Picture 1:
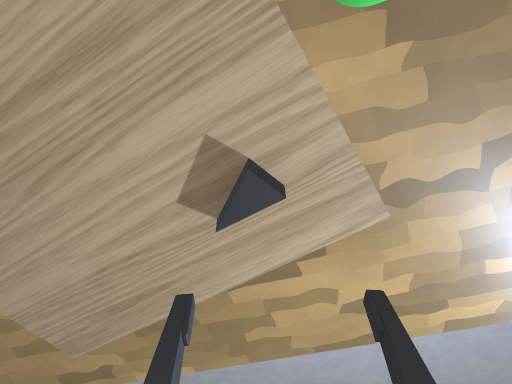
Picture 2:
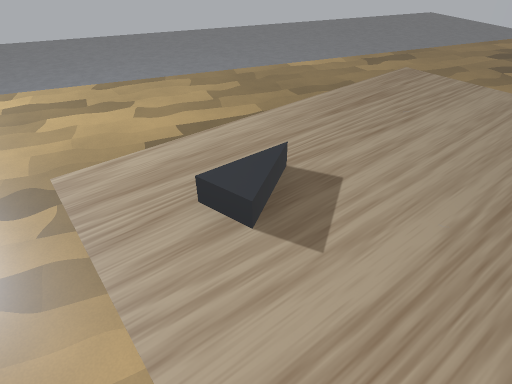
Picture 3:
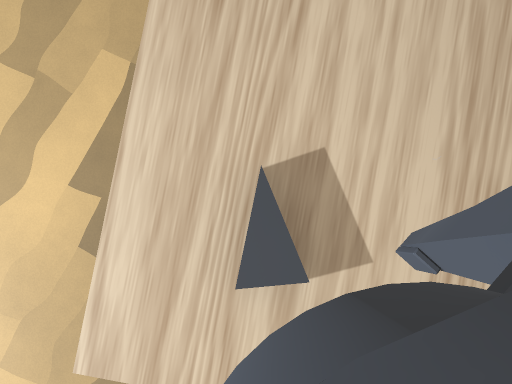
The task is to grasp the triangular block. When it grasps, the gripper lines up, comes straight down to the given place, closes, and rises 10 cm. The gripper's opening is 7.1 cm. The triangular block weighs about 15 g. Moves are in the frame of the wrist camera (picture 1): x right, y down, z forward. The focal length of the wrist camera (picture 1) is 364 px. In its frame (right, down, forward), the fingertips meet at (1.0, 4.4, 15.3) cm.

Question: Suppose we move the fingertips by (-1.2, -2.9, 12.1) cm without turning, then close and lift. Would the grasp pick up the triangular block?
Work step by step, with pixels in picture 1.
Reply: Open fingertips: (206, 213) and (300, 211)
Their height above the table: 0.9 cm
Way in: clear.
The fingers overlap it by 0.7 cm from their tips.
Width at the pads: 1.9 cm
Once gripped, the pads press on it about 15° from head-on.
Weight: about 15 g
Center of mass: (249, 194), 1.8 cm horizontally from the middle of where it's gripped
The pads can hold that.
Answer: Yes.

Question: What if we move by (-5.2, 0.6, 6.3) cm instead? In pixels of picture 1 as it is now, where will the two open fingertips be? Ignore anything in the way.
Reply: (124, 277) and (244, 274)

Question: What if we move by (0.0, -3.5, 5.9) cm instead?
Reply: (211, 208) and (333, 206)

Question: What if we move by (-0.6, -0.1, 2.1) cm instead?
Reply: (189, 283) and (337, 280)

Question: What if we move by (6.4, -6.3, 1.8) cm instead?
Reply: (337, 152) and (488, 149)

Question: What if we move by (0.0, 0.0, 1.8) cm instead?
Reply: (201, 287) and (352, 284)

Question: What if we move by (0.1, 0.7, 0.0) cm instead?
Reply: (198, 316) and (367, 312)

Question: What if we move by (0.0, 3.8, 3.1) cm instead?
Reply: (205, 356) and (345, 353)
